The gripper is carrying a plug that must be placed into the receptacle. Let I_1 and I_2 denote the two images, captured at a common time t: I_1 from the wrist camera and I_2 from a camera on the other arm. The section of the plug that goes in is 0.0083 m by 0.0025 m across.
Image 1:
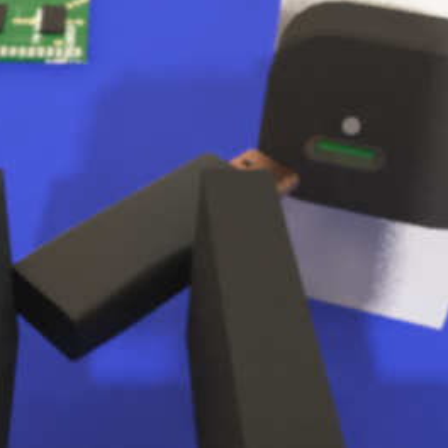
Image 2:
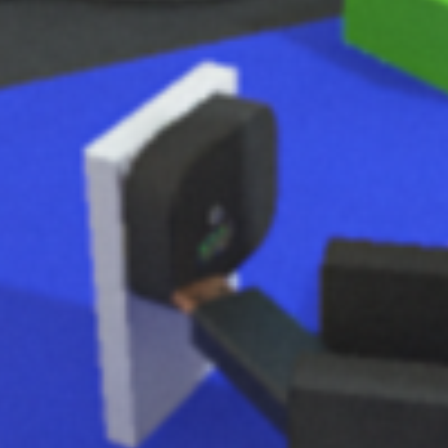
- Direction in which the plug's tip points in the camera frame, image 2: [-0.51, -0.48, 0.71]
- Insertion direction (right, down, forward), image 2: [-0.86, -0.28, 0.43]
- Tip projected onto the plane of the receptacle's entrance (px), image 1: (276, 158)
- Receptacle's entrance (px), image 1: (344, 154)
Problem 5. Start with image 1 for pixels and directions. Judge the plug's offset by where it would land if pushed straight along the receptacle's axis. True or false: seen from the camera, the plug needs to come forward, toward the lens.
True
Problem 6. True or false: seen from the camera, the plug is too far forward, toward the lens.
False
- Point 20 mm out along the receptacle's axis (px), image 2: (341, 280)
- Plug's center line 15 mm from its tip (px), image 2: (255, 343)
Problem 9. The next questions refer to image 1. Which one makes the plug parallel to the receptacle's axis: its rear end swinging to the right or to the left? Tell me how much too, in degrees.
29° right
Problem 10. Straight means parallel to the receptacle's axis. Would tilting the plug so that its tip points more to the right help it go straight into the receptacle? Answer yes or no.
no
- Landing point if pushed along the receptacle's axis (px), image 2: (186, 285)
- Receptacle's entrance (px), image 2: (215, 242)
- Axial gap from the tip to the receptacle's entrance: 2 mm
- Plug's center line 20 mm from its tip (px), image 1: (160, 239)
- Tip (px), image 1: (274, 167)
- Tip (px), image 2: (198, 289)
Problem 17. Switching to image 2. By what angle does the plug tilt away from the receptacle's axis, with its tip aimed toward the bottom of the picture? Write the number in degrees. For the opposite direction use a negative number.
-17
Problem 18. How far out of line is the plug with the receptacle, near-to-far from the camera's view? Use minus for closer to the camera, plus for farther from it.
-5 mm
